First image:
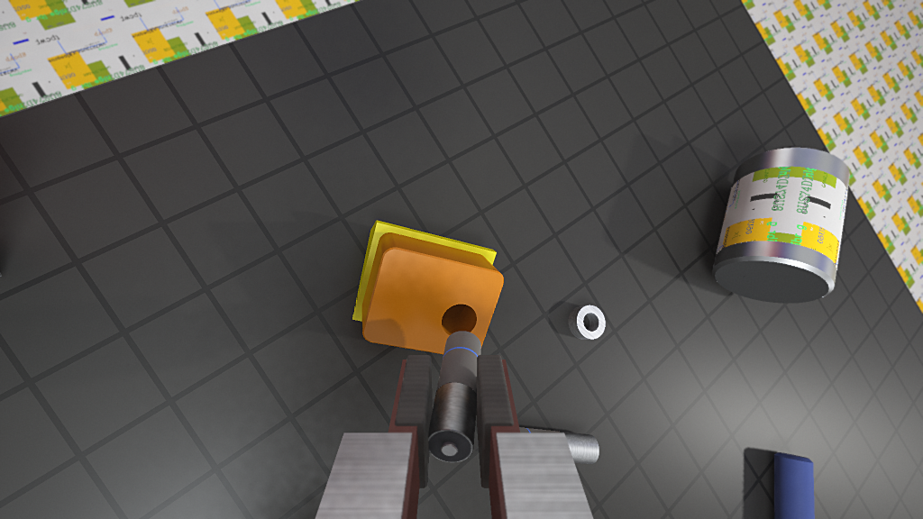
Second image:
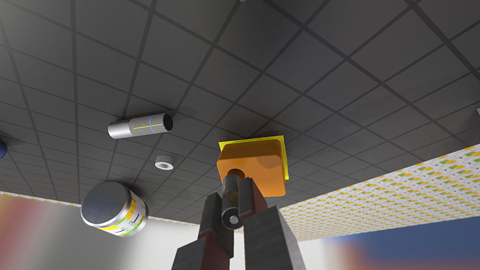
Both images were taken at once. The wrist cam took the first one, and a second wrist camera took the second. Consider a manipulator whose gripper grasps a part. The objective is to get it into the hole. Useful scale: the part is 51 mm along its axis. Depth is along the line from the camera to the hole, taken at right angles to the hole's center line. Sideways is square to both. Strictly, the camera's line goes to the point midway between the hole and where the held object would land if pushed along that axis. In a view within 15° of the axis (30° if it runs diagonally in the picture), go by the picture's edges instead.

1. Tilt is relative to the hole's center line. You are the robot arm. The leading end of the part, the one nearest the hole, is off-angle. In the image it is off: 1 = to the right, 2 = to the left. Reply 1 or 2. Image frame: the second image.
2
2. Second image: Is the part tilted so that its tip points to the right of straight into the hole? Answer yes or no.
no
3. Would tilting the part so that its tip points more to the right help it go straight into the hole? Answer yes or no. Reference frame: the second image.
yes
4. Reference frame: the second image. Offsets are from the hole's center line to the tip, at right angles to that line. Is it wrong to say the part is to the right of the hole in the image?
Yes
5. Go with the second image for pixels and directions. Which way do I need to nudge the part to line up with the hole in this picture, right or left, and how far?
Right, 1.9 mm
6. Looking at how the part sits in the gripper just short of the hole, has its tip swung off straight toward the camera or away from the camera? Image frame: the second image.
Its tip has swung 18.7° away from the camera.
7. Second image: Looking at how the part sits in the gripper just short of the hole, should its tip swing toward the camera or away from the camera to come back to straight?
Its tip should swing 18.7° toward the camera.
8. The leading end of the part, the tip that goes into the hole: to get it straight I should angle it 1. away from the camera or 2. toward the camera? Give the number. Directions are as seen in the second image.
2
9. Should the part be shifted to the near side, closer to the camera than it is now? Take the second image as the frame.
No
